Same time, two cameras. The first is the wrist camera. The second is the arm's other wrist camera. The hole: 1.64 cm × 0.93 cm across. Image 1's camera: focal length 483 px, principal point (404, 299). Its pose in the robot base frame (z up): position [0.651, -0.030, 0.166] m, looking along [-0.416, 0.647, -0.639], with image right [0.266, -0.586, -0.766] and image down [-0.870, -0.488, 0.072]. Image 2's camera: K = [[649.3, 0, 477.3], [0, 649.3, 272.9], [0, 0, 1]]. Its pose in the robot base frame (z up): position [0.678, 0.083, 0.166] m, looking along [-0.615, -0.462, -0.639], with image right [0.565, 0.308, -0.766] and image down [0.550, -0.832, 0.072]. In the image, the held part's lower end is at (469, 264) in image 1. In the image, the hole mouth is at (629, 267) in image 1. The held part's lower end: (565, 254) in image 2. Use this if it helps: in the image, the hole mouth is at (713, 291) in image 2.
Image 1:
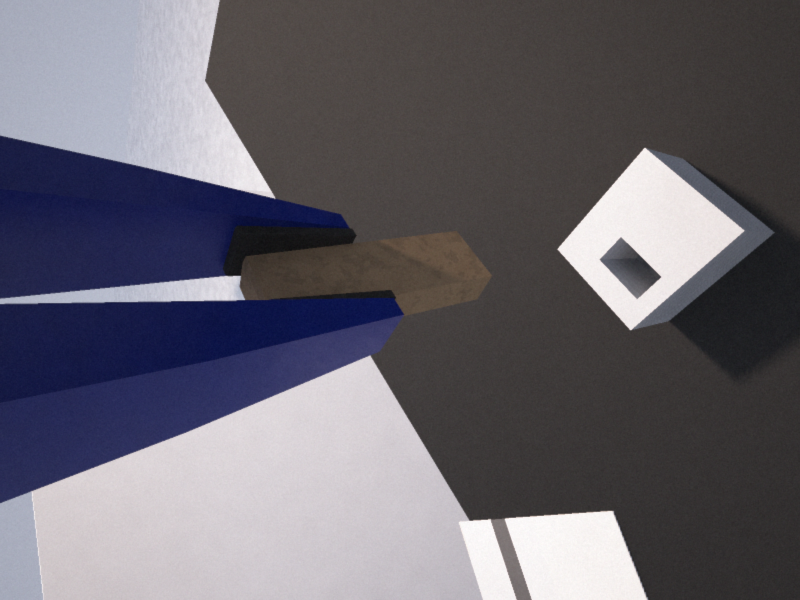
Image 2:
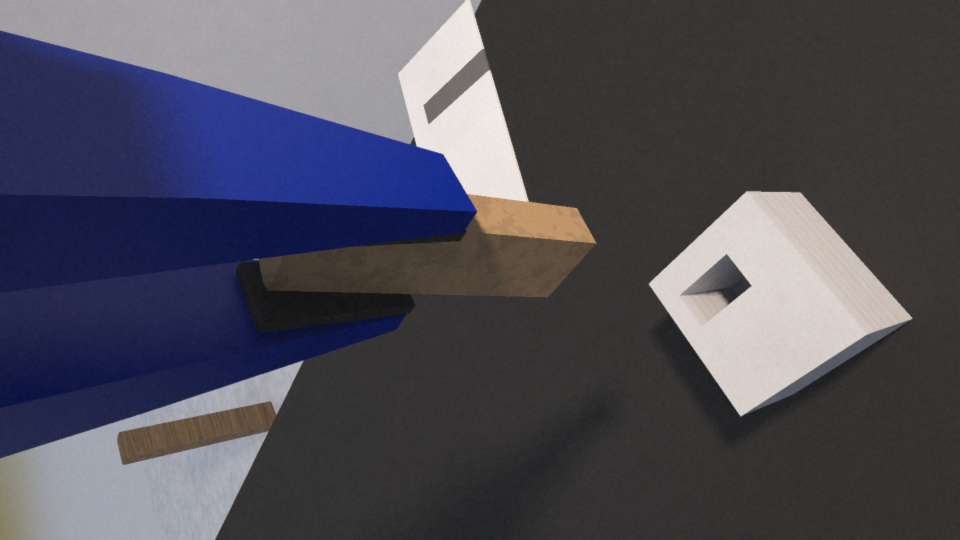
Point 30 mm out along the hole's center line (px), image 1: (572, 271)
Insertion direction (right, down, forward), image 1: [0.77, -0.07, 0.64]
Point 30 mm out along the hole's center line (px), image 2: (635, 304)
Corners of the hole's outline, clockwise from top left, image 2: (679, 295), (726, 253), (751, 285), (701, 326)
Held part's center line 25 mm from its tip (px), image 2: (443, 244)
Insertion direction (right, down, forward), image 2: [0.77, -0.07, 0.64]
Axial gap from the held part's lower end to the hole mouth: 54.8 mm
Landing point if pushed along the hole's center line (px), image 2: (727, 241)
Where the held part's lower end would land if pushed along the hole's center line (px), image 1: (590, 259)
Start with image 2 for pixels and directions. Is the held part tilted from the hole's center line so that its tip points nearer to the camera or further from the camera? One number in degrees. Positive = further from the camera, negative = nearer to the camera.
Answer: -5
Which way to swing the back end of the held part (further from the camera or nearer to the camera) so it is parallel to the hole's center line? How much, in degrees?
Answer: Nearer, 5 degrees
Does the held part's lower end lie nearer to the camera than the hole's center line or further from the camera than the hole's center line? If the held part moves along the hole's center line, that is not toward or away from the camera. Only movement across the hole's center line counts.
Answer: Nearer
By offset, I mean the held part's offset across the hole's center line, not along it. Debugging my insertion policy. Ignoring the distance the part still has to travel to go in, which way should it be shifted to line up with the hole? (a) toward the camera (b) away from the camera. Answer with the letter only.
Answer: b
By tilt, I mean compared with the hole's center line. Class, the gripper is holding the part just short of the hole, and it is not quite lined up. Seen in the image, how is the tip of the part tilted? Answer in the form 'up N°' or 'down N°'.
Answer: down 7°
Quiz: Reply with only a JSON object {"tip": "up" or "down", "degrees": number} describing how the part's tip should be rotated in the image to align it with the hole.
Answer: {"tip": "up", "degrees": 7}
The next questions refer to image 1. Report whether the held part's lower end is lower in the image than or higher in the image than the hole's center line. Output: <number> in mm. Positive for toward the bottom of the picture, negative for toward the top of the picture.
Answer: -3.0
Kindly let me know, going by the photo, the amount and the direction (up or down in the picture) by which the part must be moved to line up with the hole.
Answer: Down, 3.0 mm
